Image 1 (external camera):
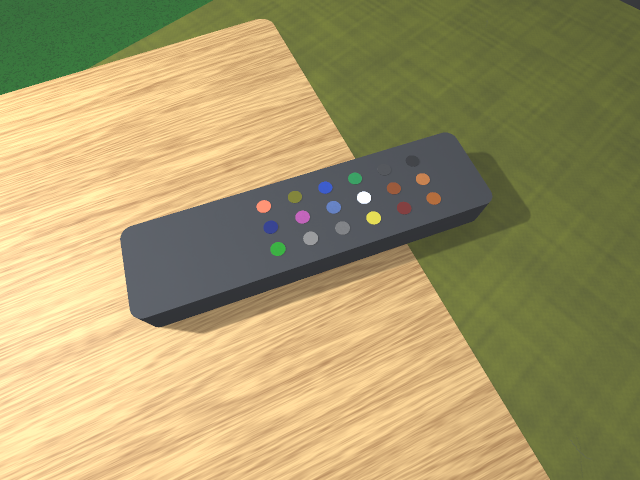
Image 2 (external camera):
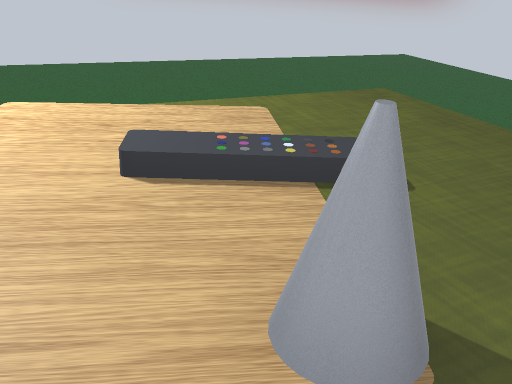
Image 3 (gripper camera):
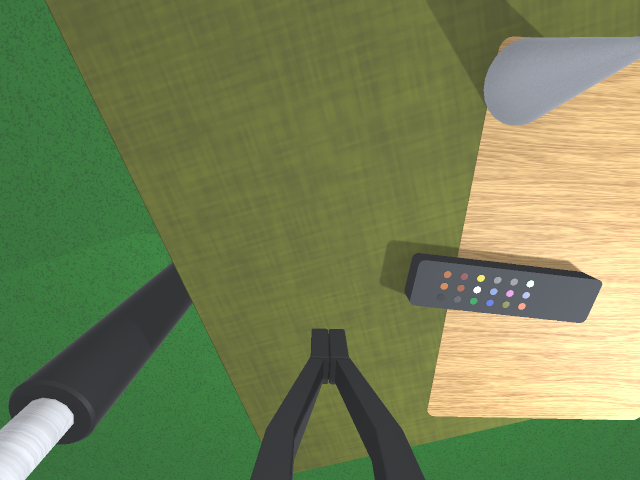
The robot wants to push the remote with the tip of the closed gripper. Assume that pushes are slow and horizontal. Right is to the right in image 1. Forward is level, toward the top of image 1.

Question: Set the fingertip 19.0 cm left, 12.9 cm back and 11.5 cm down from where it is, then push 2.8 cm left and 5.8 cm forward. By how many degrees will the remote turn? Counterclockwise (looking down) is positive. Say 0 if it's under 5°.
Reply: -18
